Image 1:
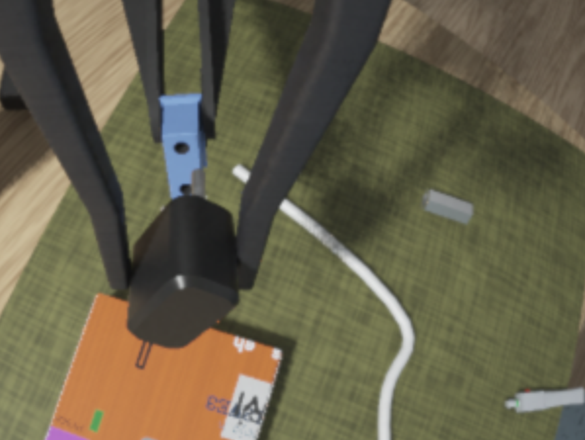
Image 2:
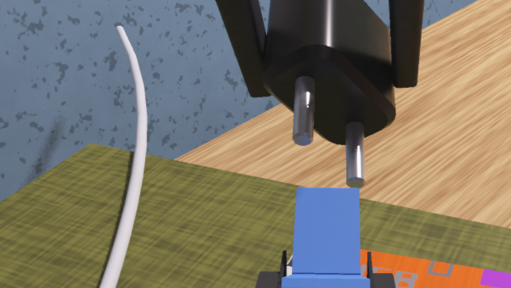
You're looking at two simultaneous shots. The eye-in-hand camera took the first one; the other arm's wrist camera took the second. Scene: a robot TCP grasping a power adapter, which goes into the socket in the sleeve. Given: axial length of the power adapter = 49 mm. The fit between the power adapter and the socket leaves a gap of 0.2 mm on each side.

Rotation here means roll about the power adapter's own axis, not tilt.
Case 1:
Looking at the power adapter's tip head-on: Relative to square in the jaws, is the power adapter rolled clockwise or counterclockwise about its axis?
counterclockwise
